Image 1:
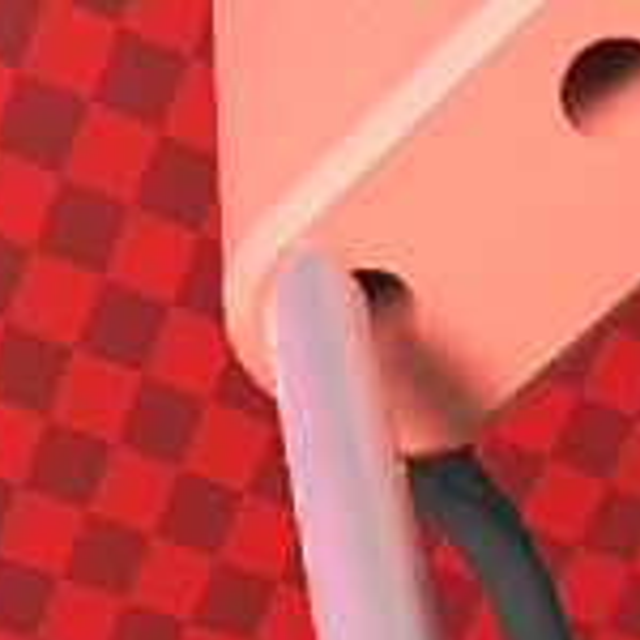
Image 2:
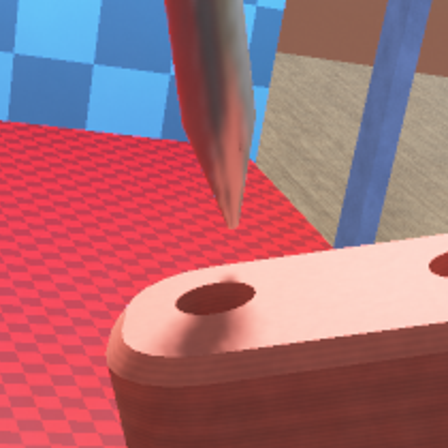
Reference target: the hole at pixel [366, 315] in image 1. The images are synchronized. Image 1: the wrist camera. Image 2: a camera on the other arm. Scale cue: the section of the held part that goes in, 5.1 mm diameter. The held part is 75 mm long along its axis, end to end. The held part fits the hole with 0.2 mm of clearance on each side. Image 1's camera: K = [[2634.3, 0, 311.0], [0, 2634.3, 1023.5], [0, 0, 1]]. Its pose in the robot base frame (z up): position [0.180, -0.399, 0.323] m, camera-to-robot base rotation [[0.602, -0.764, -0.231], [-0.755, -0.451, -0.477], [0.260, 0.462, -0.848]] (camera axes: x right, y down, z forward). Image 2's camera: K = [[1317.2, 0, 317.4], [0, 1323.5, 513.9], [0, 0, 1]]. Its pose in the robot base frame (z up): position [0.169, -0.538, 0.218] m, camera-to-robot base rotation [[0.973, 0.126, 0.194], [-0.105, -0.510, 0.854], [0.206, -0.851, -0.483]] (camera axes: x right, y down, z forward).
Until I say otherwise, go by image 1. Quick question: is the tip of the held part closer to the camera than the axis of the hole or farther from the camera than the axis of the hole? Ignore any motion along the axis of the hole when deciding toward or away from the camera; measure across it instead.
closer

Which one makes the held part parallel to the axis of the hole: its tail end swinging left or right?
left

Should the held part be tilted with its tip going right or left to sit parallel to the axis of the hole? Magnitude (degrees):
3 deg right
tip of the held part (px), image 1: (302, 241)
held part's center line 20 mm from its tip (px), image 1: (341, 442)
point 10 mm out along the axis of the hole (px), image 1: (378, 412)
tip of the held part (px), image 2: (232, 227)
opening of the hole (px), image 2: (215, 297)
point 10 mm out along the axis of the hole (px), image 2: (188, 153)
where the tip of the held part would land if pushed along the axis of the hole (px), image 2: (238, 260)
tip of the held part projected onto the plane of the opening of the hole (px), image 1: (300, 218)

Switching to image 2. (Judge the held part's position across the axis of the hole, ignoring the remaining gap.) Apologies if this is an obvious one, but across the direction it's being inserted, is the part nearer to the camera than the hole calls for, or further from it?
further

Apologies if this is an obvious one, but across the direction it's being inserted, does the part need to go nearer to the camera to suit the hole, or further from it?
nearer
